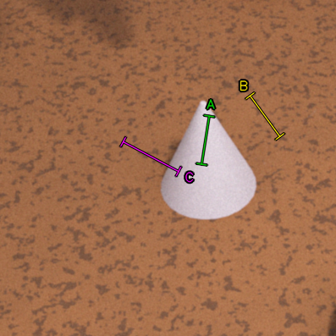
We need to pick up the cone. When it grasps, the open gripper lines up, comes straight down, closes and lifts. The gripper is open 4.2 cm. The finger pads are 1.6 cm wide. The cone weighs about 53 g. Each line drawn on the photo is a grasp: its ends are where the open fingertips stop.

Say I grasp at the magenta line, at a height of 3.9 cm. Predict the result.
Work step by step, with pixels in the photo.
Open fingertips: [123, 141] and [178, 171]
Way in: clear.
Between the pads: nothing. They close 1.1 cm to the side of it.
Answer: The fingers miss it, and close on air.
